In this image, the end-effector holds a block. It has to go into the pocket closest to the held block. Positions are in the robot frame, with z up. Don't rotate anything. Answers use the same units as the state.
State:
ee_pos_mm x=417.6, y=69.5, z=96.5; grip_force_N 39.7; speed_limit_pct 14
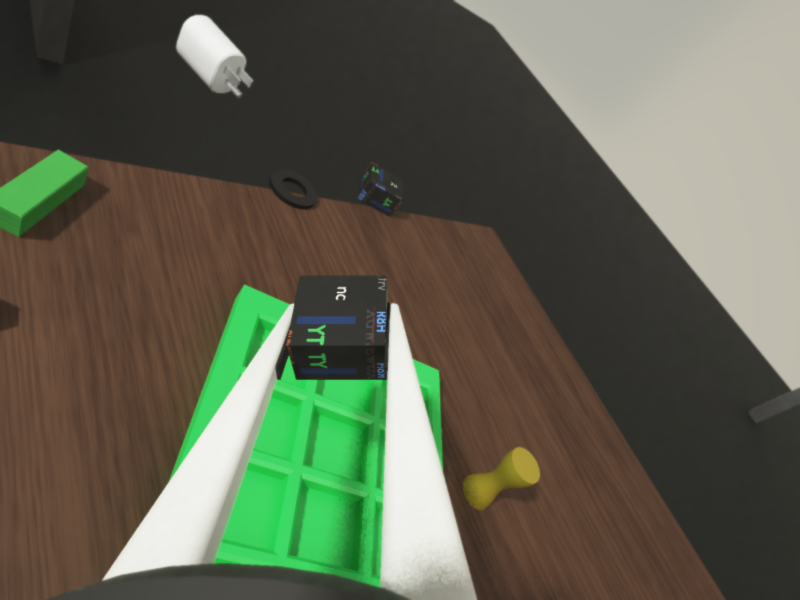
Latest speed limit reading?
14%

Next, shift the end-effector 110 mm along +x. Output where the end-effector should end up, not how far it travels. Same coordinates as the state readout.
x=527.6, y=69.5, z=96.5

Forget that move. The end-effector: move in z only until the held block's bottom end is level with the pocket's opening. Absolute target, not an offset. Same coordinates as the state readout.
x=417.6, y=69.5, z=22.0
